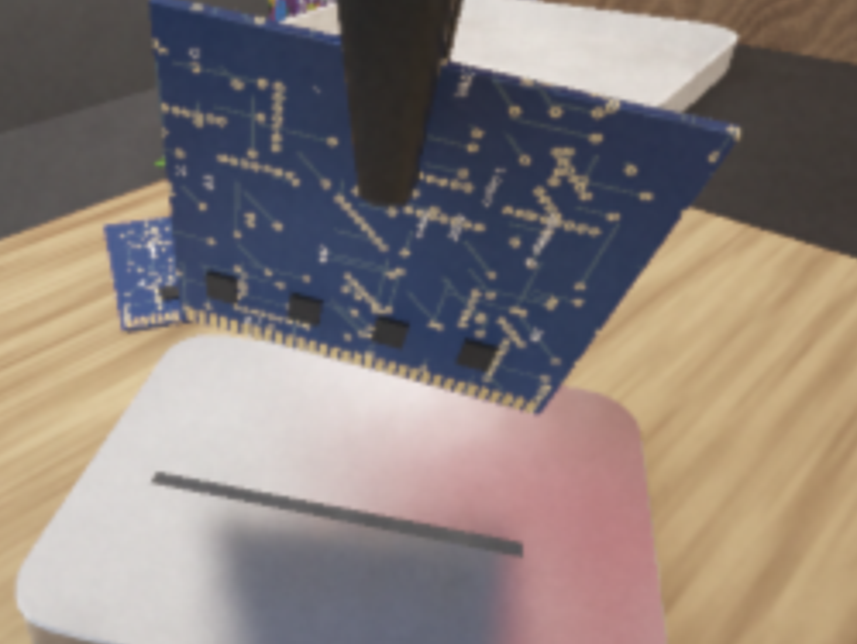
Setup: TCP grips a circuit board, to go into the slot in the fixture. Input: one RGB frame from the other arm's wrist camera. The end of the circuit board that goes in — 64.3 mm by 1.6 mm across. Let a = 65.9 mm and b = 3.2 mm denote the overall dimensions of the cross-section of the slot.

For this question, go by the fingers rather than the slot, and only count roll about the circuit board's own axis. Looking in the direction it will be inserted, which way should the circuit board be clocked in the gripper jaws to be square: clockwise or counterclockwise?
Clockwise
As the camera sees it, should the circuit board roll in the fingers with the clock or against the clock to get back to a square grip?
with the clock
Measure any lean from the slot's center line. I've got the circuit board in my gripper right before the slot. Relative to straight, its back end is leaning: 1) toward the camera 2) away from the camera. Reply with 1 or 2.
1
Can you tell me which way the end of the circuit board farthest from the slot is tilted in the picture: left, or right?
Right
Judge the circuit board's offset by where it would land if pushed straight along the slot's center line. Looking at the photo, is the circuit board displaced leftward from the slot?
No
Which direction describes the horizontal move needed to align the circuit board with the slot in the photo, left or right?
Left
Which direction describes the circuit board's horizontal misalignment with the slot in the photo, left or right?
Right
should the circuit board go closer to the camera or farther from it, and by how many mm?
closer to the camera, 16.3 mm
